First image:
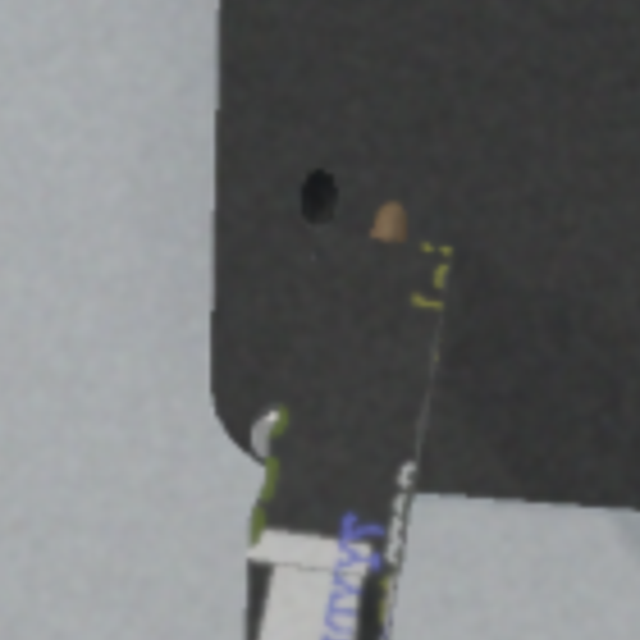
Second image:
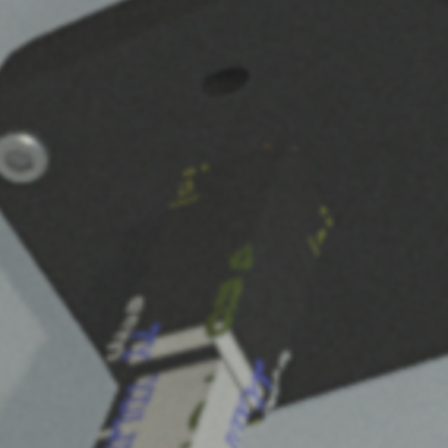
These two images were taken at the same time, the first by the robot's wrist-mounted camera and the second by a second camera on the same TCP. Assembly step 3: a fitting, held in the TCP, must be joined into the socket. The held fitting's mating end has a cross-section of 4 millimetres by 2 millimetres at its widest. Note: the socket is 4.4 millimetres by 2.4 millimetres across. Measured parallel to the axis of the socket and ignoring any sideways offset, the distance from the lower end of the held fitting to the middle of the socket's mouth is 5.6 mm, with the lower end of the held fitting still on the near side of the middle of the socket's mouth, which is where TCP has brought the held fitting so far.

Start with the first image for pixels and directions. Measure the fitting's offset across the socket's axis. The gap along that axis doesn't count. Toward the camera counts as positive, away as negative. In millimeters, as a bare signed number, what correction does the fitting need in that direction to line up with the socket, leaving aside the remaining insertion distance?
-2.6
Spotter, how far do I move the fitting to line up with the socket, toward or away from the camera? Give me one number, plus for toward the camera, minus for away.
-2.6 mm
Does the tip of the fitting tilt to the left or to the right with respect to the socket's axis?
Right
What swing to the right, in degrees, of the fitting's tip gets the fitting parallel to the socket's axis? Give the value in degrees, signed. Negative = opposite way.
-4
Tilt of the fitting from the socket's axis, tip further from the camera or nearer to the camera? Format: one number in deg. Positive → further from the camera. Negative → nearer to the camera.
-6
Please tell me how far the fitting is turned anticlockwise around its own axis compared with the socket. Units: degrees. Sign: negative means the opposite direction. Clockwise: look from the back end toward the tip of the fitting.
-1
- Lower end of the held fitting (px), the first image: [391, 226]
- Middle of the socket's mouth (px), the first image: [319, 199]
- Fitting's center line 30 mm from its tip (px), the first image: [316, 608]
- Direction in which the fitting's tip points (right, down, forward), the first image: [0.17, -0.81, 0.56]
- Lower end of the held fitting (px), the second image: [273, 154]
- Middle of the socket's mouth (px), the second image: [225, 83]
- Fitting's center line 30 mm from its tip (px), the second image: [186, 388]
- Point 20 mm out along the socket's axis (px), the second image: [202, 227]
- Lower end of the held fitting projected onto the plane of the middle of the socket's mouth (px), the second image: [277, 116]
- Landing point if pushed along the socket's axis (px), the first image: [395, 171]
